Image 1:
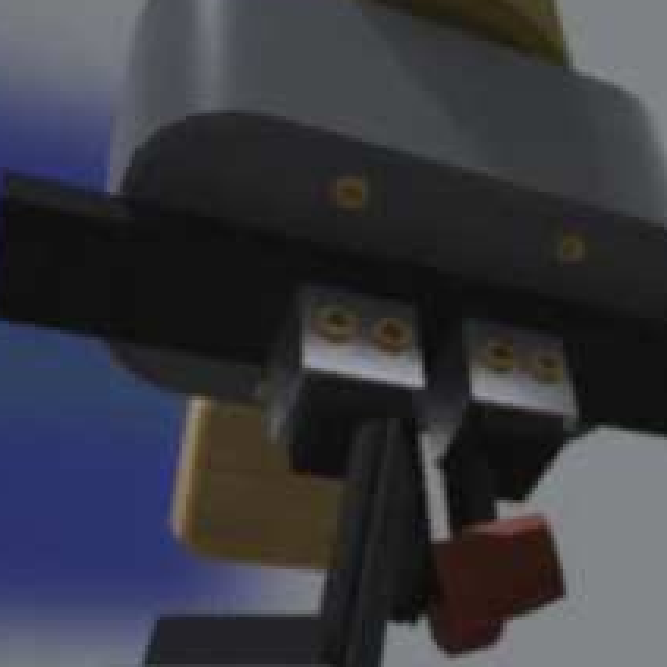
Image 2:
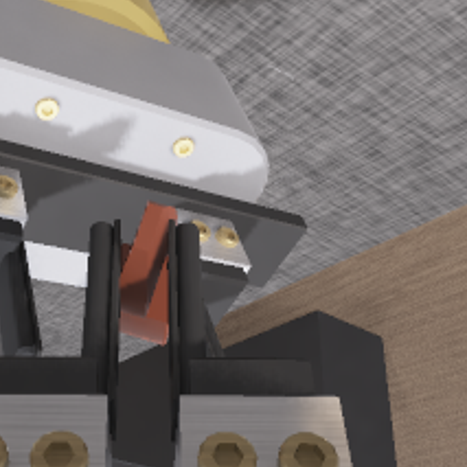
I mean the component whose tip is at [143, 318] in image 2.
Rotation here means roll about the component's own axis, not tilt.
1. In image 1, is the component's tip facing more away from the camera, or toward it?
toward
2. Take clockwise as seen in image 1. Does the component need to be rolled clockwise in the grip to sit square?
yes
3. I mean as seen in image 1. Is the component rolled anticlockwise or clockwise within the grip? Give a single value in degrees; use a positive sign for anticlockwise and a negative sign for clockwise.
17
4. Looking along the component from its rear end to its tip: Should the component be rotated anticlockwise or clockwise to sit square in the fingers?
anticlockwise
